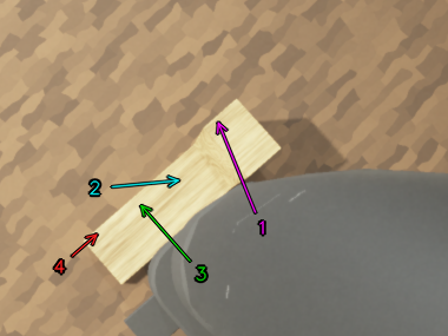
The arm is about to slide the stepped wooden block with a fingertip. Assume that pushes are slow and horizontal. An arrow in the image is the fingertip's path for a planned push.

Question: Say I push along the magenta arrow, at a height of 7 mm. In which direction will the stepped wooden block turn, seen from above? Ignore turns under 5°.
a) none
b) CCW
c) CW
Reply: b

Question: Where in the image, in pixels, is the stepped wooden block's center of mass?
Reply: [199, 177]

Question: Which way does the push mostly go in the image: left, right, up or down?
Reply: up
